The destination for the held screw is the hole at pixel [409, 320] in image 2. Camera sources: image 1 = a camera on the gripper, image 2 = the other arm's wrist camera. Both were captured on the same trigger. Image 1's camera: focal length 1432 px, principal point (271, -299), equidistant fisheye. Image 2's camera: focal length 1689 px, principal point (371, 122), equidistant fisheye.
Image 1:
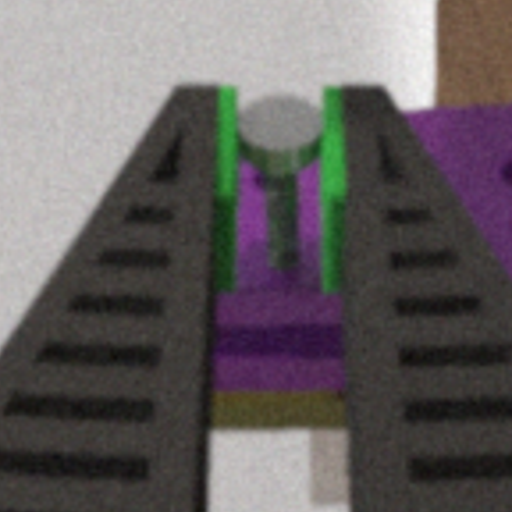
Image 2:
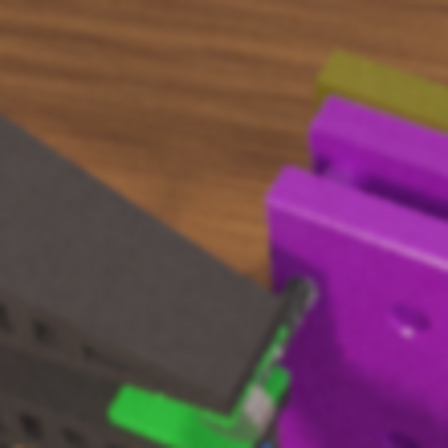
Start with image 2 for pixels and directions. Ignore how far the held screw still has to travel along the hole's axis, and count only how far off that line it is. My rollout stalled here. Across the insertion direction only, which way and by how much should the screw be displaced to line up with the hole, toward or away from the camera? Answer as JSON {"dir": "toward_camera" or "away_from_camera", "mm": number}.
{"dir": "toward_camera", "mm": 5}
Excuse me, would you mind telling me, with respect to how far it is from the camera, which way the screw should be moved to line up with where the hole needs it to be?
Nearer the camera
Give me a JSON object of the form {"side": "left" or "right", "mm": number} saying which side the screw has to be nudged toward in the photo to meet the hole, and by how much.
{"side": "right", "mm": 14}
